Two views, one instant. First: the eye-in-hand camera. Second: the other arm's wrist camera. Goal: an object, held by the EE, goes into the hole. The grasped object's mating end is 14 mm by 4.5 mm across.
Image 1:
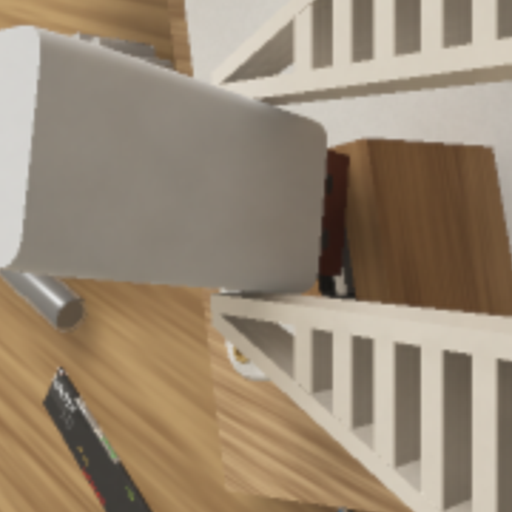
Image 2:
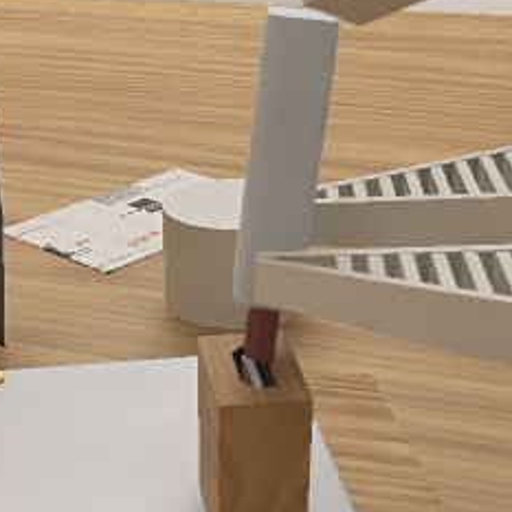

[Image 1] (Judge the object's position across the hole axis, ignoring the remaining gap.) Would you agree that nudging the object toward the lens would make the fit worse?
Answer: Yes

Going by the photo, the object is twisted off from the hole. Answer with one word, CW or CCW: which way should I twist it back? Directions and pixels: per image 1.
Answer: CCW

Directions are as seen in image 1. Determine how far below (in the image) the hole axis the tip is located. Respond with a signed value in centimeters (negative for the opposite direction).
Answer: -0.4

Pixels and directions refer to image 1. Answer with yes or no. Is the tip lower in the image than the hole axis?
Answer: no

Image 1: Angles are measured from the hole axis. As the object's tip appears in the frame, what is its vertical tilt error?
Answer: Tip tilted down

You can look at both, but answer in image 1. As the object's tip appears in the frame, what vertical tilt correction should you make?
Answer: Tip tilted up

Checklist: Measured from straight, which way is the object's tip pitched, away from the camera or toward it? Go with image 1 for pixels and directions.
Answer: The tip is pitched 7° away from the camera.

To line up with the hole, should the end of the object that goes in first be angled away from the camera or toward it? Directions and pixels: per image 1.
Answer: toward
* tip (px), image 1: (329, 215)
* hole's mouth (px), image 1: (330, 247)
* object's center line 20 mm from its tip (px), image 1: (223, 194)
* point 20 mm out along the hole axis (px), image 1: (209, 255)
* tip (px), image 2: (257, 348)
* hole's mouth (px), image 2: (252, 366)
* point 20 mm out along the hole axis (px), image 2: (254, 242)
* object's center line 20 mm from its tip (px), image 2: (274, 220)
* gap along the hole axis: 0.1 cm
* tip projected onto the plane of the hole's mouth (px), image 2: (257, 355)
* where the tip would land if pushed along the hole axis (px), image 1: (336, 215)

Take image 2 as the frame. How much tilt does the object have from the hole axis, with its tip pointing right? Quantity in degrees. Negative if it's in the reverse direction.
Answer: -6

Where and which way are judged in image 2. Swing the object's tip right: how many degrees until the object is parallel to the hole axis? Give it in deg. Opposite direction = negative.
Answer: 6

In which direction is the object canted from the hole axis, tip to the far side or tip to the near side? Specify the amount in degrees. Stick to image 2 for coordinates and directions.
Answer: 7° to the near side

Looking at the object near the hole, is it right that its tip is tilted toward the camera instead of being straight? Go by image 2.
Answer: Yes
